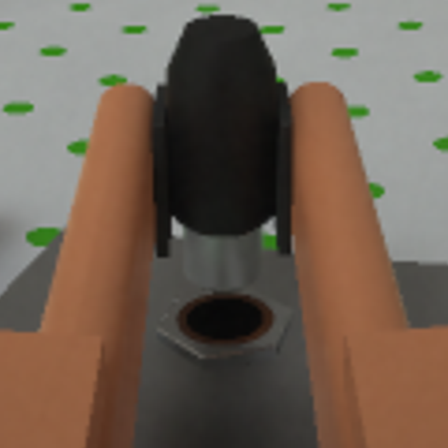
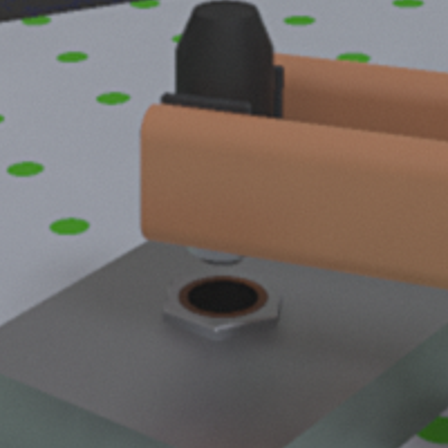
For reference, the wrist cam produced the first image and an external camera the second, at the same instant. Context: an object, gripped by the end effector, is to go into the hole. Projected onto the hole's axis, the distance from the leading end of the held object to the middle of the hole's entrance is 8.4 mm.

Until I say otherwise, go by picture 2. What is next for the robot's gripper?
It's lined up and straight, so push it straight in.
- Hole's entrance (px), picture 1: x=225, y=318
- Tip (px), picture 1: x=223, y=278
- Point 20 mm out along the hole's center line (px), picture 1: x=222, y=219
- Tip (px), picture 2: x=221, y=254
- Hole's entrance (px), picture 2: x=222, y=296
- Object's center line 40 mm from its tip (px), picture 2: x=224, y=40
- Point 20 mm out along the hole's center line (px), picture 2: x=221, y=194
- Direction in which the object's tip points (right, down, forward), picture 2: [0.04, 0.91, 0.40]
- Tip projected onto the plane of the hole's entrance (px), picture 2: x=222, y=296
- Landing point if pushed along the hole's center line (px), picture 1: x=225, y=318

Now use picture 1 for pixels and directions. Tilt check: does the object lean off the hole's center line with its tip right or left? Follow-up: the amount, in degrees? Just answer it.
Left, 1°

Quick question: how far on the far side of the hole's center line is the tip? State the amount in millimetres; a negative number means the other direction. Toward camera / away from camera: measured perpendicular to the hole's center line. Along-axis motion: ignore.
0
